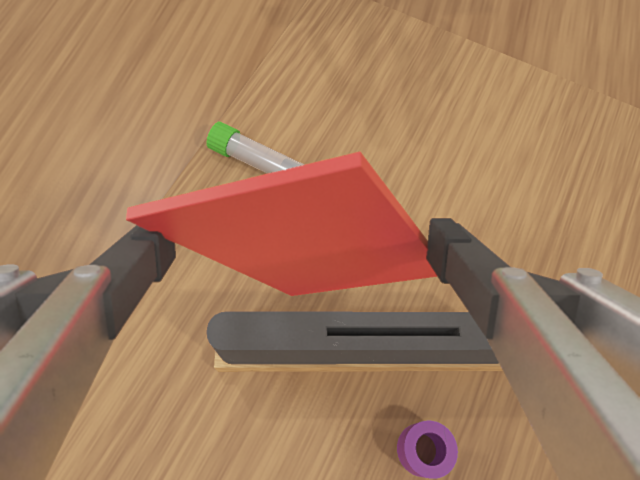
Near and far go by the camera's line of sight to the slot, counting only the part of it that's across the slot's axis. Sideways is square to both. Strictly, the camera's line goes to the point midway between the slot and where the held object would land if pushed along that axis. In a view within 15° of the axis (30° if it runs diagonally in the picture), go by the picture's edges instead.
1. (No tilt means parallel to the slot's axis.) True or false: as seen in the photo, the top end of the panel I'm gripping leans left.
True

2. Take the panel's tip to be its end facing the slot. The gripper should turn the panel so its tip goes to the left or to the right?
So the tip goes to the left.

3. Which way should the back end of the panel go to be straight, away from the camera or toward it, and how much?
Away from the camera, 18 degrees.

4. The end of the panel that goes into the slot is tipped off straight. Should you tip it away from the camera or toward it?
toward

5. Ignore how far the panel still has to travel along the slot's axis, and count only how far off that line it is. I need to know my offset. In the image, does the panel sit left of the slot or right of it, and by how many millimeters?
Left of it, 19 mm
